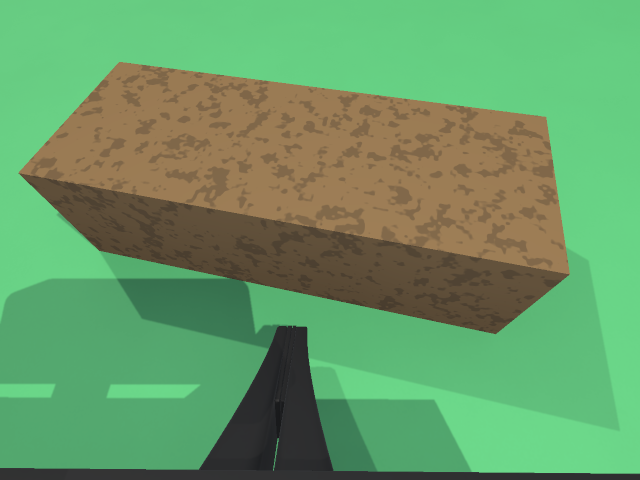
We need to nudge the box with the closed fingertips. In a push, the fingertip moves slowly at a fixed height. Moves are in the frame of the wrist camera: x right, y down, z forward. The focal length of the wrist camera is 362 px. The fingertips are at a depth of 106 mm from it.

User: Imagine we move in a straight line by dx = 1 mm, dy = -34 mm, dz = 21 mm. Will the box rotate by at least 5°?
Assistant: No.

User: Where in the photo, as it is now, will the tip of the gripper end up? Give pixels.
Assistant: (299, 228)

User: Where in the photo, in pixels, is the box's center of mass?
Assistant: (298, 191)

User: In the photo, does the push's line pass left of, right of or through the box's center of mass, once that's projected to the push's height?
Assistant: Through it

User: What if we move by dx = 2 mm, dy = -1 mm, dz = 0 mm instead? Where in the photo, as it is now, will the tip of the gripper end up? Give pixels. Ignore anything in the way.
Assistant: (299, 335)

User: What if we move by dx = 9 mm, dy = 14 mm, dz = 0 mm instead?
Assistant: (322, 386)
